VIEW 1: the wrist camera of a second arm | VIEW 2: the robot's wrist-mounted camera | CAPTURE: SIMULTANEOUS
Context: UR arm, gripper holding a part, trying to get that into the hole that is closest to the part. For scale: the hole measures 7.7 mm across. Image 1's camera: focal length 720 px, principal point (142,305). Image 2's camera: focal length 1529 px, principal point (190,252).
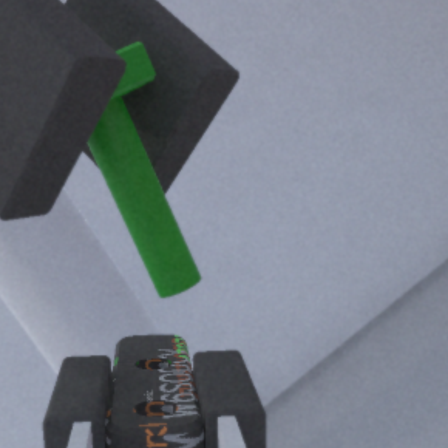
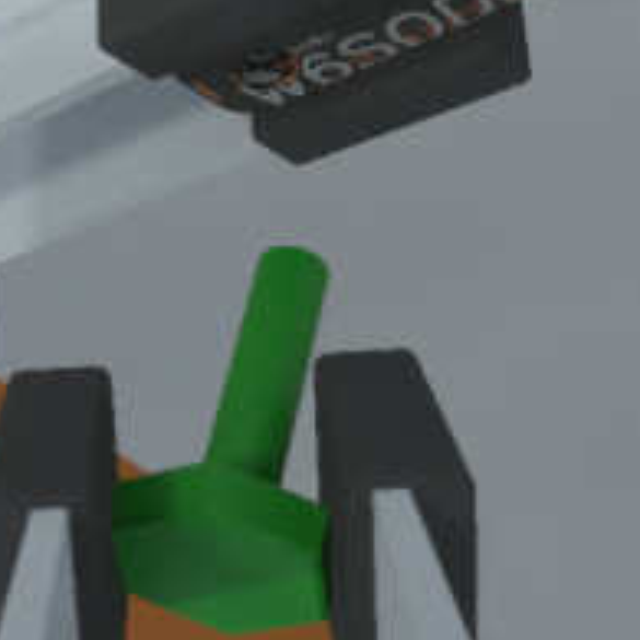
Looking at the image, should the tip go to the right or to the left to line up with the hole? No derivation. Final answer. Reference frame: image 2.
left
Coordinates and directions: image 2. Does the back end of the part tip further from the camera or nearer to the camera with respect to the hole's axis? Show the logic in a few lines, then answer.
If it were straight, the part would be seen about 66° from end-on
It's seen about 50° from end-on
Its back end leans 66 - 50 = 16° nearer to the camera, so its tip points further from the camera
So: nearer
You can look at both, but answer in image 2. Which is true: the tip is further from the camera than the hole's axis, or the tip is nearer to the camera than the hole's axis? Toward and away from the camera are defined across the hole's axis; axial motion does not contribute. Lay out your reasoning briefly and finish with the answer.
Image 2: tip at (293,270), hole at (266,69)
Image 1: tip at (180,286), hole at (155,408)
Let g be the gap along the axis, d the offset away from image 2's camera, and s the offset to the right in image 2
s ≈ 1.0 mm
In image 2 it looks 20.6 mm out along the axis: 0.85 g + 0.52 d = 20.6
In image 1 it looks 4.7 mm across the axis (right is positive): 0.83 d + 0.55 s = 4.7
Solving: g = 21.2 mm, d = 5.0 mm
So: further
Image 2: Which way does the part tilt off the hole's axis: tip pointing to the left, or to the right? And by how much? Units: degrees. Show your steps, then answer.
Tip at (293,270)
30 mm back along its center line: (230,518)
If it were straight, that would be at (317,560)
The difference has a component of 81.8 px to the left
At about 10.86 px/mm, that's 81.8 / 10.86 = 7.5 mm
Its back end leans asin(7.5 / 30) = 14° that way, so its tip points to the right
So: right, 14 degrees
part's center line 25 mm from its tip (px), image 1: (113,141)
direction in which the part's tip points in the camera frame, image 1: [0.42, 0.87, 0.25]
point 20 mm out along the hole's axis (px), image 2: (280,240)
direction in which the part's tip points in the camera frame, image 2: [0.23, -0.74, 0.63]
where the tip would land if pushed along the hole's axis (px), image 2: (278,92)
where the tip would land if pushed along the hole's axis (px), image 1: (184,411)
